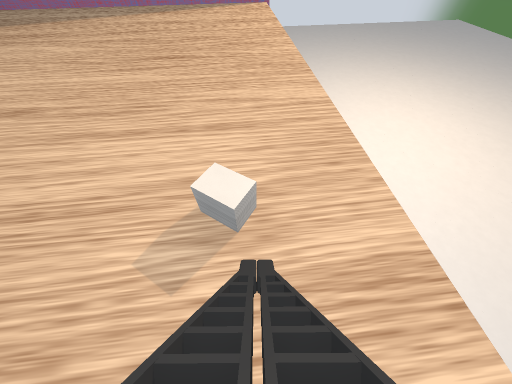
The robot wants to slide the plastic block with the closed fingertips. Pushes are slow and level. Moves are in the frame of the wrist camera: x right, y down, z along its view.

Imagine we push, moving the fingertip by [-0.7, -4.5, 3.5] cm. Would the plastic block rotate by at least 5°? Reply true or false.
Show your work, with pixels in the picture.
The push goes from [256, 267] to [248, 195].
In the picture, it goes mostly up.
The center of mass is at [226, 197].
The push's line passes right of the center of mass.
Pushing up, right of the center of mass, turns it counterclockwise.
Answer: true
